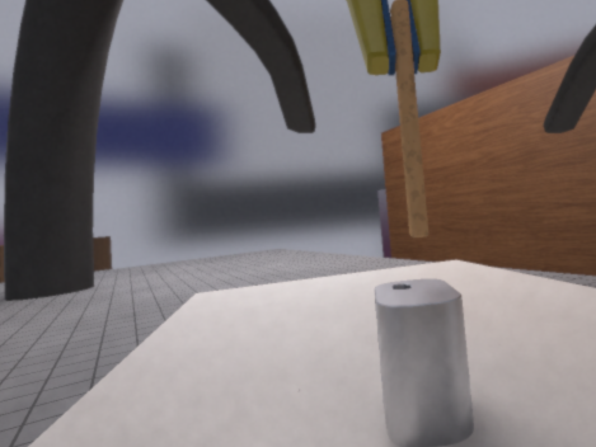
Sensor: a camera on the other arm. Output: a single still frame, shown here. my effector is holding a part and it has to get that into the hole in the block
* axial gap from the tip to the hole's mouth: 14.8 mm
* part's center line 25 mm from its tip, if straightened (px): (412, 157)
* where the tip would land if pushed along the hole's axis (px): (423, 284)
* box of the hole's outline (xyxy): [392, 283, 411, 289]
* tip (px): (419, 236)
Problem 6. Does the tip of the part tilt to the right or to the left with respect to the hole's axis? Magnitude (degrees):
0°
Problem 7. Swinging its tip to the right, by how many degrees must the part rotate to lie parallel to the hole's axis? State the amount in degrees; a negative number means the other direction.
0
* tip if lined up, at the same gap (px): (397, 238)
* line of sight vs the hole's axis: 79°
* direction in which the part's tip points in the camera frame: [0.08, 1.00, -0.05]
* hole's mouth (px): (402, 286)
